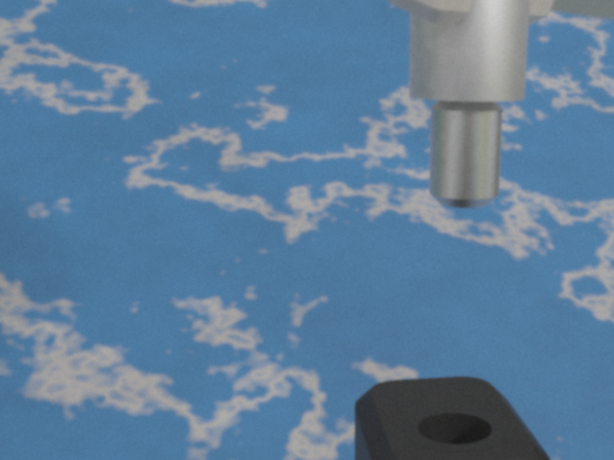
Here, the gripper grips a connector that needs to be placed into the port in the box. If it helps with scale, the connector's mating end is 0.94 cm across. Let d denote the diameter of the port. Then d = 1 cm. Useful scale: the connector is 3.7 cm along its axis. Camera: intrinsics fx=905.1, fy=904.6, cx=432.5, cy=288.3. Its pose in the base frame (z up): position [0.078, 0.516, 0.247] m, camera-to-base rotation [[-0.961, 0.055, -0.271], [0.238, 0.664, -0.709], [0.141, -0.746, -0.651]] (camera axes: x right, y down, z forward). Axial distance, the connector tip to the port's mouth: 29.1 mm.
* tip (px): (463, 203)
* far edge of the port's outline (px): (455, 413)
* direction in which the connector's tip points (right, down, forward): [-0.02, 0.96, 0.28]
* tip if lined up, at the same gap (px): (461, 214)

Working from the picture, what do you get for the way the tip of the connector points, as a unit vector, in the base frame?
[0.00, 0.44, -0.90]

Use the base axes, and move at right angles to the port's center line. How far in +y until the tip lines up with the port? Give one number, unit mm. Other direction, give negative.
6.8
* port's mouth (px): (454, 428)

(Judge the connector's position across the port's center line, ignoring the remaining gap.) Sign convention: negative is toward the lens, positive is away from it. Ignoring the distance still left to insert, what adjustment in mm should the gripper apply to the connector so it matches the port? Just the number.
-8.1

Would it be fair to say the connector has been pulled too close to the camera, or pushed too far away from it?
pushed
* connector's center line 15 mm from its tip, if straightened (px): (467, 89)

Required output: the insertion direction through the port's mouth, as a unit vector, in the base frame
[0.00, 0.44, -0.90]
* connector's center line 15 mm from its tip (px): (467, 89)
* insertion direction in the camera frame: [-0.02, 0.96, 0.27]
